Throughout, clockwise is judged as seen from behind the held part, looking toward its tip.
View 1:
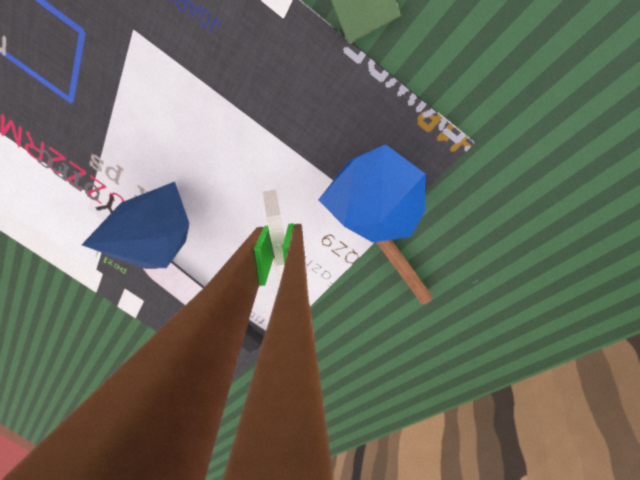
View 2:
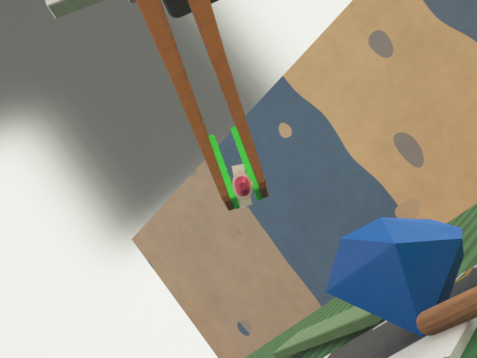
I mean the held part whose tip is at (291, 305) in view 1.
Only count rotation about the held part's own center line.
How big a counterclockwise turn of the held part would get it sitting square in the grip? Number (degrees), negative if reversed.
-9
